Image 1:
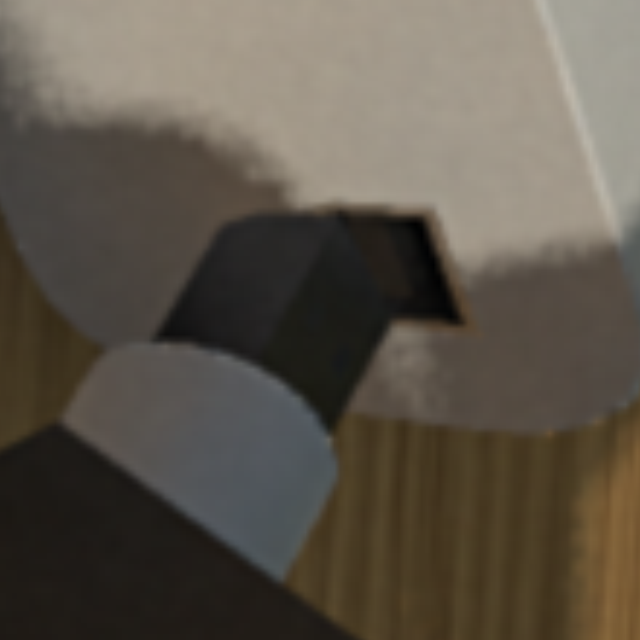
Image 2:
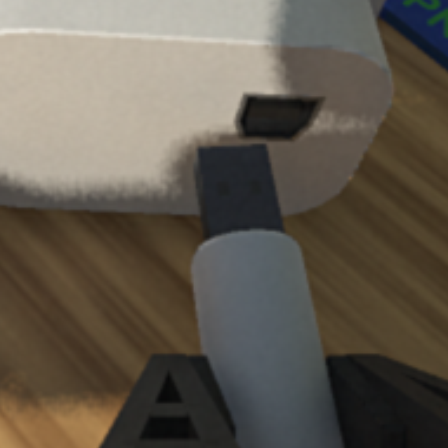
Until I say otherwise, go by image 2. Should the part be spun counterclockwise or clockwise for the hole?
Clockwise

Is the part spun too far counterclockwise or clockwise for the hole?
Counterclockwise

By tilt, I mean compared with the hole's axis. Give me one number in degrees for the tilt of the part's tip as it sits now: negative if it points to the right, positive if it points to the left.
+2°

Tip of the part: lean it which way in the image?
Right

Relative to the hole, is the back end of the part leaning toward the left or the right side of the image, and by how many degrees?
Toward the right side, 2 degrees

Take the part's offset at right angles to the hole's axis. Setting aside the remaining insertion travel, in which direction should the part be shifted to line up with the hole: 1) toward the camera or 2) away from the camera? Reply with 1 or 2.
2

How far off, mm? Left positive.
6.4 mm

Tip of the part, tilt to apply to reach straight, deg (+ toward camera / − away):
-4°
